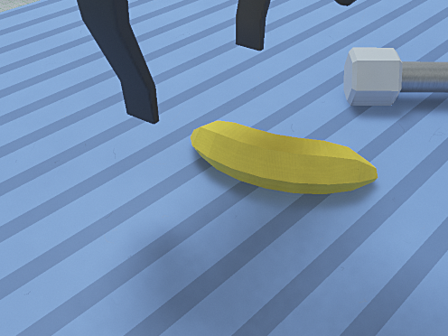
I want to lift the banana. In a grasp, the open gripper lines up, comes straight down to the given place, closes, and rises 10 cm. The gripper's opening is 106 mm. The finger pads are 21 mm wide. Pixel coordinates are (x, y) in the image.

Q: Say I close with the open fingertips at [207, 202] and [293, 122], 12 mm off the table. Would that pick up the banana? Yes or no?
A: Yes
